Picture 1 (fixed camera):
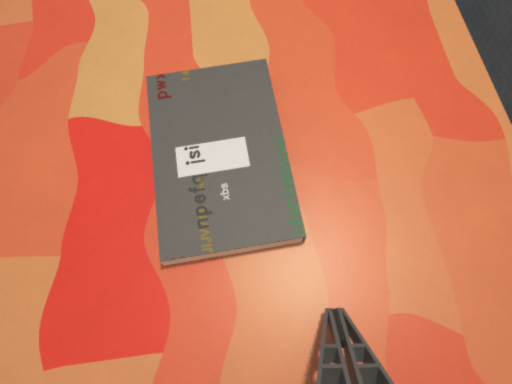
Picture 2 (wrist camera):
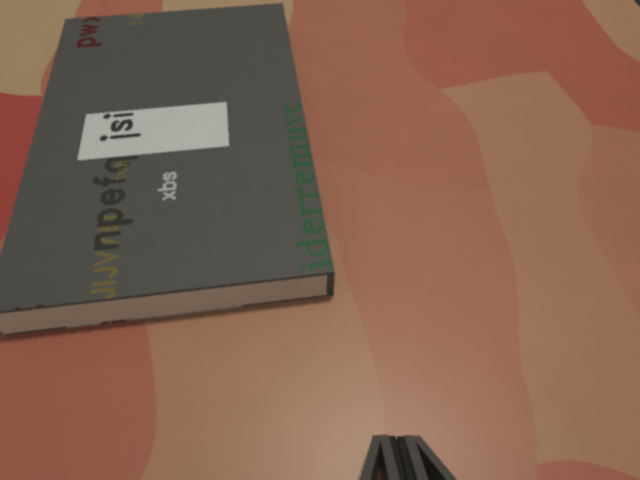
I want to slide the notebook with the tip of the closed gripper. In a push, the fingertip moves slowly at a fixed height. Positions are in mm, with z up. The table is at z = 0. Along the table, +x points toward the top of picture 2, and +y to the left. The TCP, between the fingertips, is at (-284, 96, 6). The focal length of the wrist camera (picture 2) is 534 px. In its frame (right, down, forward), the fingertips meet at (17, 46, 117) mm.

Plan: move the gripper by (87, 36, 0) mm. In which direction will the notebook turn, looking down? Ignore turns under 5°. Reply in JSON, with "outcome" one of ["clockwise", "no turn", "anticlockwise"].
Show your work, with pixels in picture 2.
The push goes from (395, 447) to (258, 166).
In picture 2, it goes mostly up.
The center of mass is at (175, 132).
The push's line passes right of the center of mass.
Pushing up, right of the center of mass, turns it counterclockwise.
Answer: {"outcome": "anticlockwise"}
